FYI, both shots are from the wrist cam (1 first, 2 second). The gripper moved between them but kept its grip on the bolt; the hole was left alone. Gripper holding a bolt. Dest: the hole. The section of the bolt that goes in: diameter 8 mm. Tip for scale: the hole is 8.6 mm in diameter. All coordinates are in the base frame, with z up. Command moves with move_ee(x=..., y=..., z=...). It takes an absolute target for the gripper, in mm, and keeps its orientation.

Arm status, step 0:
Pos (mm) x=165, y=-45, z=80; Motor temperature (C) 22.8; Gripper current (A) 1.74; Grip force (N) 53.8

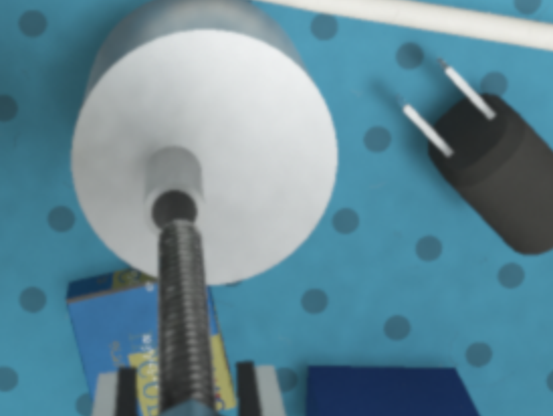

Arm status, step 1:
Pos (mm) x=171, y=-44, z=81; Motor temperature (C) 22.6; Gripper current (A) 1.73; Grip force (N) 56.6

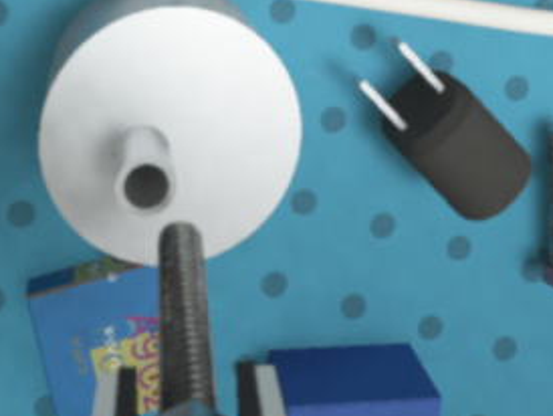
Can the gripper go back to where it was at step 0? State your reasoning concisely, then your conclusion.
Now at x=171, y=-44, z=81
Move by x=-6, y=-1, z=-1
x: 171 - 6 = 165
y: -44 - 1 = -45
z: 81 - 1 = 80
Answer: move_ee(x=165, y=-45, z=80)

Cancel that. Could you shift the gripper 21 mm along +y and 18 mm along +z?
move_ee(x=171, y=-23, z=99)

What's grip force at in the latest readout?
56.6 N
